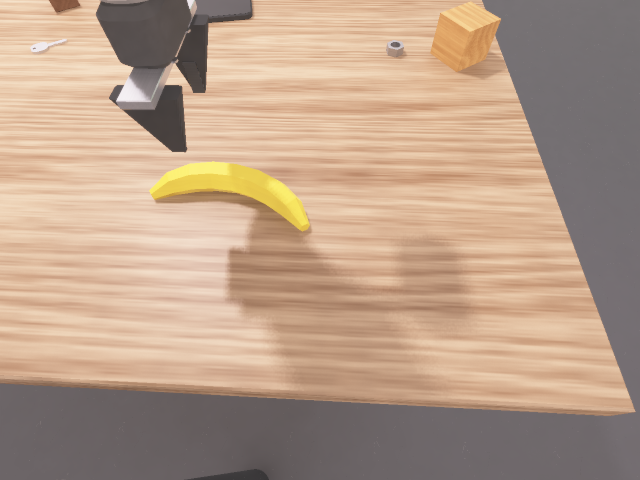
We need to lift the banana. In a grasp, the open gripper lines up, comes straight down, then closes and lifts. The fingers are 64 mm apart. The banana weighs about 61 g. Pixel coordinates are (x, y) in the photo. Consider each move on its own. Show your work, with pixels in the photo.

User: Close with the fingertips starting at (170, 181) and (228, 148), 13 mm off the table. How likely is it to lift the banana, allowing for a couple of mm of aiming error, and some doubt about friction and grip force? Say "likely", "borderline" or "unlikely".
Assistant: Way in: a finger hits the banana at (169, 179).
Answer: unlikely

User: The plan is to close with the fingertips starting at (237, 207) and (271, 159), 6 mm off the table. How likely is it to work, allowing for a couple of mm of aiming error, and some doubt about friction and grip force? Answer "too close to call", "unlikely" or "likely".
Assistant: Way in: clear.
The fingers overlap it by 19 mm from their tips.
Width at the pads: 28 mm
Once gripped, the pads press on it about 5° from head-on.
Weight: about 61 g
Center of mass: (234, 185), 15 mm horizontally from the middle of where it's gripped
The pads can hold that.
Answer: likely

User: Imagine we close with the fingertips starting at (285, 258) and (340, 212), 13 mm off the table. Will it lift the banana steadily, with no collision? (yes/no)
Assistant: Way in: clear.
Between the pads: nothing. They close 18 mm to the side of it.
Answer: no
